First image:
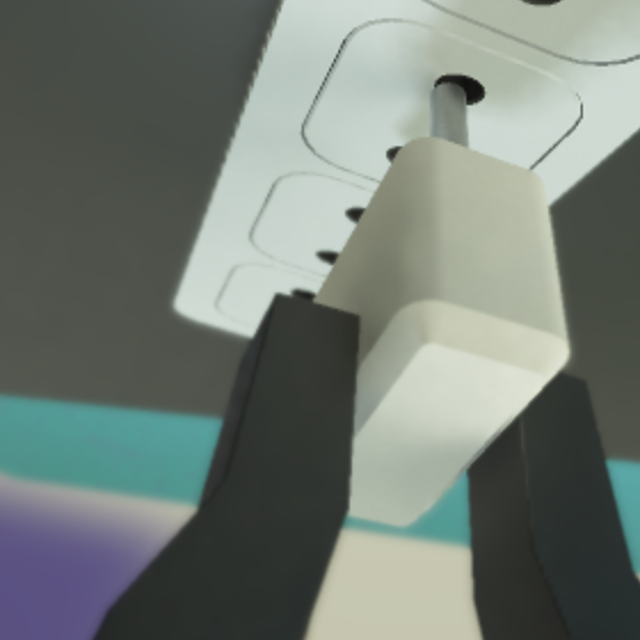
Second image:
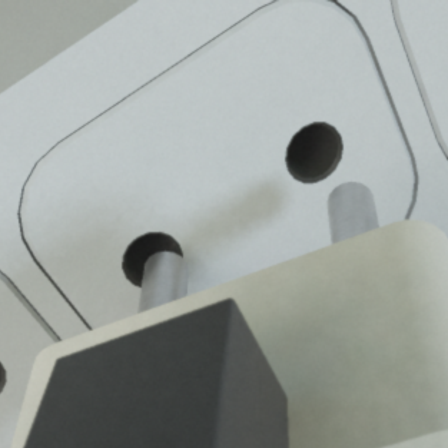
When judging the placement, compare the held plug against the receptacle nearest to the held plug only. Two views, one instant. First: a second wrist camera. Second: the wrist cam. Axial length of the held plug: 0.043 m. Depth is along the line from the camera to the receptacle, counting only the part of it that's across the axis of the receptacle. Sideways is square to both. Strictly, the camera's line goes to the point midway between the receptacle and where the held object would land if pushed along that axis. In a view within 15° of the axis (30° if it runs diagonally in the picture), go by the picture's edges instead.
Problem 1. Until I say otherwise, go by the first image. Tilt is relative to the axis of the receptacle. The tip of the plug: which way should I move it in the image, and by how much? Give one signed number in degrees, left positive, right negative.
-8.7°
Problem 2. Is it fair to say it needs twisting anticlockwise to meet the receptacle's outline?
Yes
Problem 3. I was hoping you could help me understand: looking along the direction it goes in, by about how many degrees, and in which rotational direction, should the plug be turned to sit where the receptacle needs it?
2.6° counterclockwise
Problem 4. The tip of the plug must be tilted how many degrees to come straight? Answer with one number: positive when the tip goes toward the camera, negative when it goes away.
+19.7°
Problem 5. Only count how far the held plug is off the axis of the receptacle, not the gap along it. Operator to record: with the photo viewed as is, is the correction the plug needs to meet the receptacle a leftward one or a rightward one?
Rightward
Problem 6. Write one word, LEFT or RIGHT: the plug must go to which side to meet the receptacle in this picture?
RIGHT
